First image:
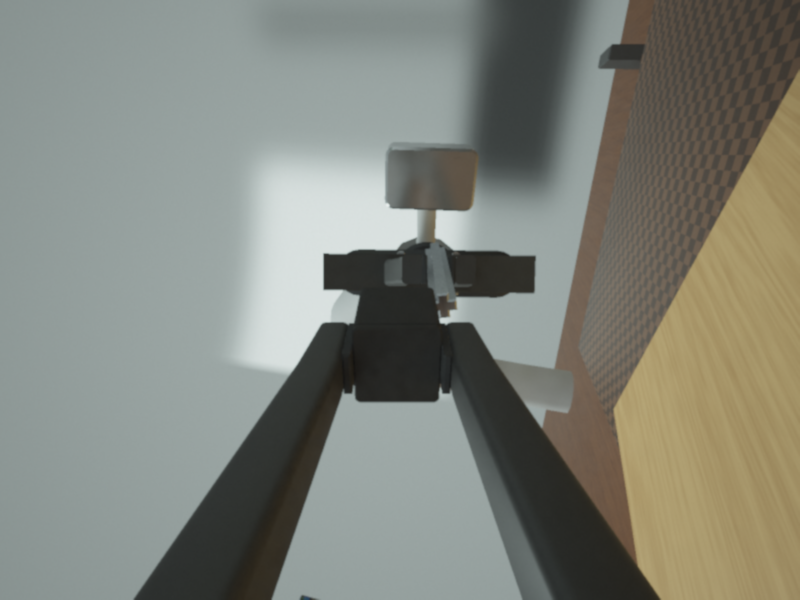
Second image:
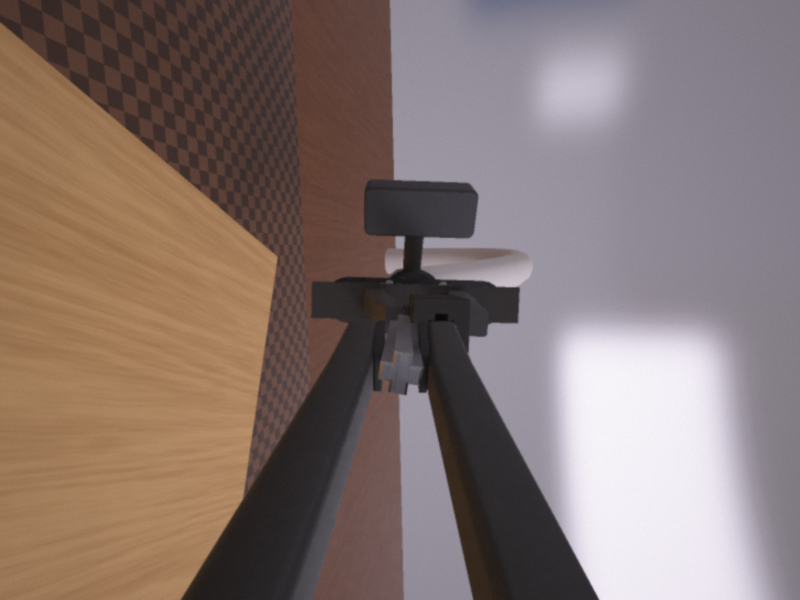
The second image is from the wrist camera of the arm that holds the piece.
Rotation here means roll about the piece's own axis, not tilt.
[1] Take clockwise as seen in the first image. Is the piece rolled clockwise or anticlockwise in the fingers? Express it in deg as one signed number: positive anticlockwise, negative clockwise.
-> 7

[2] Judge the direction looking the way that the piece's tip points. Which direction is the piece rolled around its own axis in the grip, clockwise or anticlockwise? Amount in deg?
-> Clockwise, 7°

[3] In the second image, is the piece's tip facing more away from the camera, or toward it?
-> Away
